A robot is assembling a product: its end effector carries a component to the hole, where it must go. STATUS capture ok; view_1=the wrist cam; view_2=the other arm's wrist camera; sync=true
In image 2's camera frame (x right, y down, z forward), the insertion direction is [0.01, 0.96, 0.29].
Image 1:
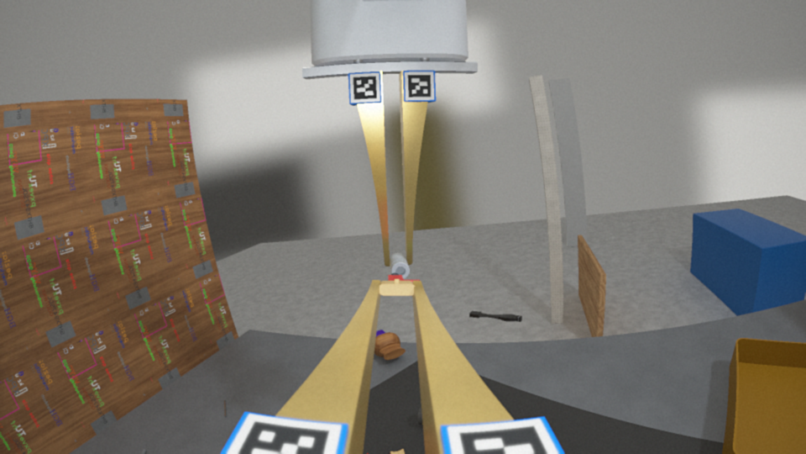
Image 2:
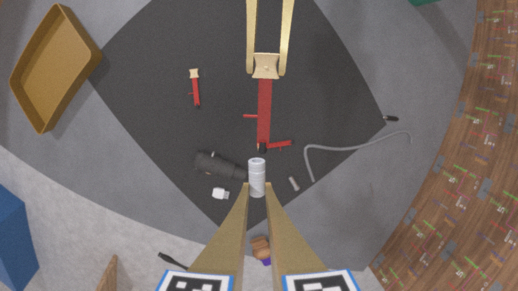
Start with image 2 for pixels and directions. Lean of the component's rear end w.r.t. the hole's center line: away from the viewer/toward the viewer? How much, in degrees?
13.1 deg toward
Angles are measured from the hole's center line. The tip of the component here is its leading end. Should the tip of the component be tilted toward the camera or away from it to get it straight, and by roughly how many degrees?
Toward the camera, 13.1°
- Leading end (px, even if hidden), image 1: (394, 277)
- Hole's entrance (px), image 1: (400, 271)
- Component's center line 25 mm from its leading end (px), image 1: (395, 281)
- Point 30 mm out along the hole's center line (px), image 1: (405, 289)
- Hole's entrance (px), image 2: (256, 160)
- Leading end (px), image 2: (262, 152)
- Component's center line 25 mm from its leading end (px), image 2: (264, 114)
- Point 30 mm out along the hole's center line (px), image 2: (255, 111)
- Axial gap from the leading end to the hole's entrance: 4.7 mm
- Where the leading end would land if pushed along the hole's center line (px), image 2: (262, 159)
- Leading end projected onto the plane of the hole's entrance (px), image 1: (394, 274)
